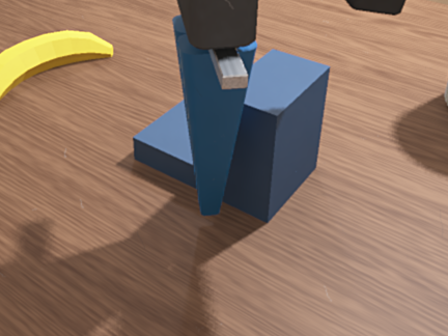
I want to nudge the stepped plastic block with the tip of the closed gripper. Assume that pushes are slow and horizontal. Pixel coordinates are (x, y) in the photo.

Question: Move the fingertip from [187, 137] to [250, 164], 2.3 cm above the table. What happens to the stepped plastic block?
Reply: It slides, and turns counterclockwise by about 30° (seen from above).
